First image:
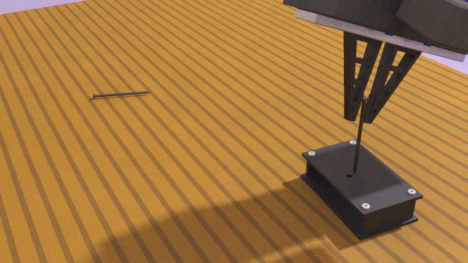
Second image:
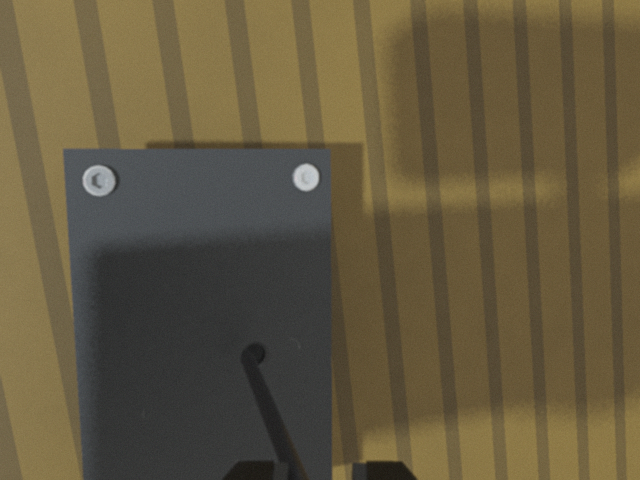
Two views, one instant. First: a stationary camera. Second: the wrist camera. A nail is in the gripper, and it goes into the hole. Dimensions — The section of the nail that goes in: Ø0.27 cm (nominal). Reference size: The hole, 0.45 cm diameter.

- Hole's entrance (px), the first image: (349, 175)
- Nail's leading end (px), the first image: (354, 174)
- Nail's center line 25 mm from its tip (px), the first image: (358, 143)
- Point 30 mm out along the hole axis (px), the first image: (353, 140)
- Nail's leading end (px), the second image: (243, 350)
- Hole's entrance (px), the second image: (255, 356)
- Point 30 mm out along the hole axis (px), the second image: (306, 415)
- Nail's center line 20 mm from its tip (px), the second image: (263, 397)
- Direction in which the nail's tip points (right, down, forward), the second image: [-0.28, -0.21, 0.94]
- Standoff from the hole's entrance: 1.3 mm
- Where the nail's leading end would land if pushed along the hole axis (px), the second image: (242, 348)
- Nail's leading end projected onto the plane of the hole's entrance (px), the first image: (354, 176)

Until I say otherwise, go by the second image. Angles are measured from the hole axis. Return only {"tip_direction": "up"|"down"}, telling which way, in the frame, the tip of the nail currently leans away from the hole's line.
{"tip_direction": "up"}

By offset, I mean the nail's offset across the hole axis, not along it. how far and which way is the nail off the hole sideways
2.6 mm left

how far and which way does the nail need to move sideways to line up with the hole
2.6 mm right

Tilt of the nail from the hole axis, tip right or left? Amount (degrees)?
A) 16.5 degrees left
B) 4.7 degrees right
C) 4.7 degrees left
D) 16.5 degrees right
B

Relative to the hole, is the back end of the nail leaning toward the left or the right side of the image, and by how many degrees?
Toward the left side, 4.7 degrees

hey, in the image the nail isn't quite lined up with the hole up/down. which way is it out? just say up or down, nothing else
up

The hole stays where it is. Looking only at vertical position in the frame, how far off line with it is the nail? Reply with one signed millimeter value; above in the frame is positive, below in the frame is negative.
+1.9 mm

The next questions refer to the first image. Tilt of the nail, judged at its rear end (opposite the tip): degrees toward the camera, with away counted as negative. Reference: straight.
-6.9°

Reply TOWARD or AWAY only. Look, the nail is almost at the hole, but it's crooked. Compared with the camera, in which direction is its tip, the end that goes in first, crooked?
TOWARD
